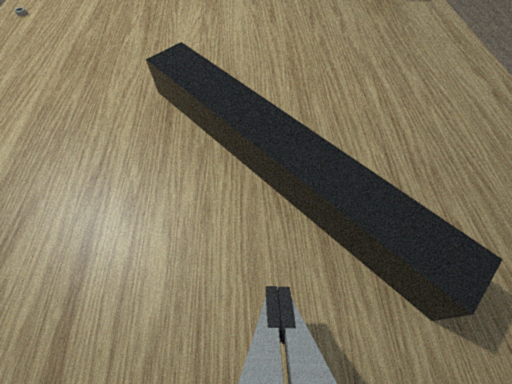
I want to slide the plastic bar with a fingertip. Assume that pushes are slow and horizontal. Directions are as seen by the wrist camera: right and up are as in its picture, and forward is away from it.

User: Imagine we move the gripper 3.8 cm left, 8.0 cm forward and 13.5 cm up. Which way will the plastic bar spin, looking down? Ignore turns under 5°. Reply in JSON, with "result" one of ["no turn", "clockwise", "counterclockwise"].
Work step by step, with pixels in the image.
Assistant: The push goes from [277, 292] to [218, 77].
In the image, it goes mostly up.
The center of mass is at [279, 151]. Projected to the push's height, it's at [280, 141].
The push's line passes left of the center of mass.
Pushing up, left of the center of mass, turns it clockwise.
Answer: {"result": "clockwise"}
